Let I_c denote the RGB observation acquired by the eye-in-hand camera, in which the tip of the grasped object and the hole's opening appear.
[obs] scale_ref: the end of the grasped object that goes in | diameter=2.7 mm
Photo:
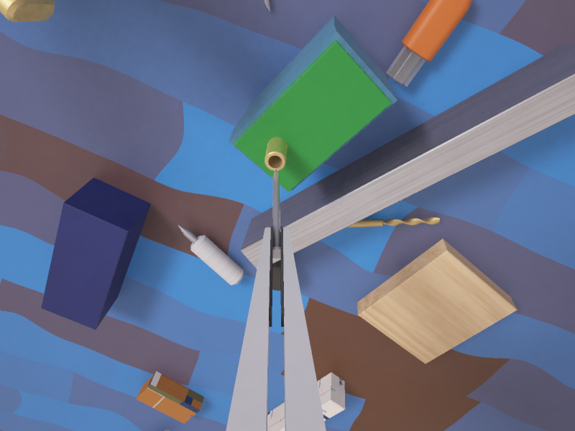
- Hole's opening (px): [275, 161]
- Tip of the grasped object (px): [276, 169]
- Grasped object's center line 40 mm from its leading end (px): [276, 252]
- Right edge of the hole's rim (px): [282, 162]
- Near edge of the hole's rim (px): [276, 155]
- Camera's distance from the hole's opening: 16.4 cm
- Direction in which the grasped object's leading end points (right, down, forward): [-0.02, -0.79, 0.61]

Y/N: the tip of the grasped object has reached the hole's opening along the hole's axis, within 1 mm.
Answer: Yes
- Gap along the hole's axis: 0.2 mm
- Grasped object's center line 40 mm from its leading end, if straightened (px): [268, 227]
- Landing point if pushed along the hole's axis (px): [276, 169]

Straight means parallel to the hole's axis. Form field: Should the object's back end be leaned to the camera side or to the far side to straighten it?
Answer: The back end should be leaned 17° to the camera side.

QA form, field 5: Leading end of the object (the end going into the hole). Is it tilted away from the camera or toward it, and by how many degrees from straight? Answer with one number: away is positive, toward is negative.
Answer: -17°

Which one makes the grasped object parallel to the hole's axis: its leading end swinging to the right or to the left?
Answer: Right

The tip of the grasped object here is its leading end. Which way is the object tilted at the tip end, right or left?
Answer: Left

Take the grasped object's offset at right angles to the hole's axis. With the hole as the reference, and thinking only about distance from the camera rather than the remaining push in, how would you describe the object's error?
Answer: Further from the camera than the target

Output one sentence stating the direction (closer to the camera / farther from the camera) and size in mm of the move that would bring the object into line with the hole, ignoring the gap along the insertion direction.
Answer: Move it 3.2 mm closer to the camera.
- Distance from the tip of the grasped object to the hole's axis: 3.3 mm
